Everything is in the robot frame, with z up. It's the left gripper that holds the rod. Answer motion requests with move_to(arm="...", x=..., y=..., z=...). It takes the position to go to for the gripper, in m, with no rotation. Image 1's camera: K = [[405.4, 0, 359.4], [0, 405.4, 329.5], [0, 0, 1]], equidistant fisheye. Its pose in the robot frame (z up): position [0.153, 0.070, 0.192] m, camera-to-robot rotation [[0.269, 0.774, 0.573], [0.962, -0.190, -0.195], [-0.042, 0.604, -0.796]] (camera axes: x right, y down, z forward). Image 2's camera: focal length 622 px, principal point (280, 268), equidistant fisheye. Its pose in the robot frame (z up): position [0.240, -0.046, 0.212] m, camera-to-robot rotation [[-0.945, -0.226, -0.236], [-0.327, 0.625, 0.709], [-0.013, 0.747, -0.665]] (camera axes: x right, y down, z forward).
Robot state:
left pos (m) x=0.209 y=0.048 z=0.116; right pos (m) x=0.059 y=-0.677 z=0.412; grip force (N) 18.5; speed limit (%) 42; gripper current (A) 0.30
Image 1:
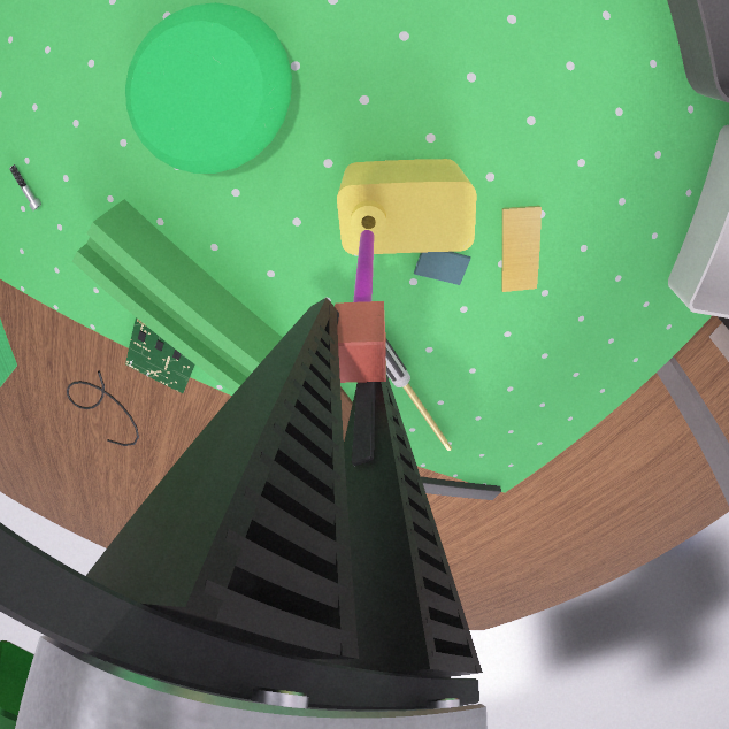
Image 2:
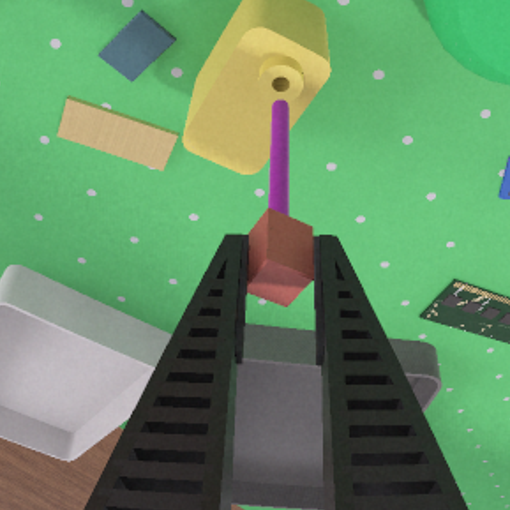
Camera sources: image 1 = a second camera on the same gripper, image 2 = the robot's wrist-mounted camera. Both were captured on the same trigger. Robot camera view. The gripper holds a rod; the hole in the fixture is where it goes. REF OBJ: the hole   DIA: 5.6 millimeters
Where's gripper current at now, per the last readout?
0.30 A
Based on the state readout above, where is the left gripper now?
x=0.209 y=0.048 z=0.116
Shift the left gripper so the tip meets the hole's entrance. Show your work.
Now at x=0.209 y=0.048 z=0.116
Move by x=0.000 y=0.000 z=-0.013
x: 0.209 + 0.000 = 0.209
y: 0.048 + 0.000 = 0.048
z: 0.116 - 0.013 = 0.103
Answer: move_to(arm="left", x=0.209, y=0.048, z=0.103)
